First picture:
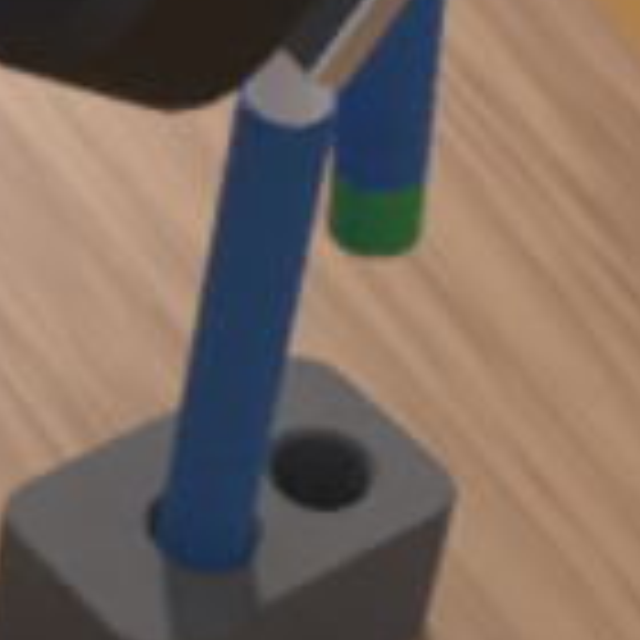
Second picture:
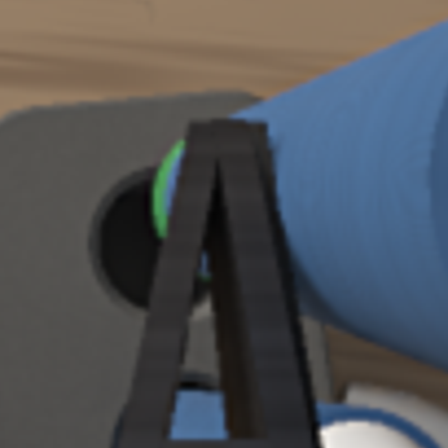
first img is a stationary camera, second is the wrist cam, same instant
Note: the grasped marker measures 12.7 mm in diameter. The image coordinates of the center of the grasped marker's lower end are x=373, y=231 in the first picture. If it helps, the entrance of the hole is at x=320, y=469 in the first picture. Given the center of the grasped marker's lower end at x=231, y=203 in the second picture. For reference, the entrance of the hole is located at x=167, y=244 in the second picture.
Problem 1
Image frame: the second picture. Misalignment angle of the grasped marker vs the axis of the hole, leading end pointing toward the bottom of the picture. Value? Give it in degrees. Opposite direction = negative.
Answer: -5
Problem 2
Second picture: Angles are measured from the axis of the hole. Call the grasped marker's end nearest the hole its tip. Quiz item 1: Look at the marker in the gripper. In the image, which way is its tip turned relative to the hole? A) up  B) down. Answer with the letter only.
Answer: A
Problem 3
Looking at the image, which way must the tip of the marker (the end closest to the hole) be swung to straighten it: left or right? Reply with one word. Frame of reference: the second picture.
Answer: left
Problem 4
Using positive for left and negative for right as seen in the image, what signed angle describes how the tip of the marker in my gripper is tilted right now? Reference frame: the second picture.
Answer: -2°
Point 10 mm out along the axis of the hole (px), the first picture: x=331, y=418
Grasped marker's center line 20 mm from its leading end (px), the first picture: x=383, y=119
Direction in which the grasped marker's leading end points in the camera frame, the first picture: [0.04, 0.74, 0.67]
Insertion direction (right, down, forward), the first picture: [-0.05, 0.75, 0.66]
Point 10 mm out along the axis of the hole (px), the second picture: x=178, y=237
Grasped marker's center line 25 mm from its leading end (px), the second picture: x=273, y=202
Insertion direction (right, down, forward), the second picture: [0.00, 0.26, 0.96]
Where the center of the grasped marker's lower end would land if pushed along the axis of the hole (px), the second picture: x=166, y=241
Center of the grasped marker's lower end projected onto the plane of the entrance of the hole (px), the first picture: x=322, y=468
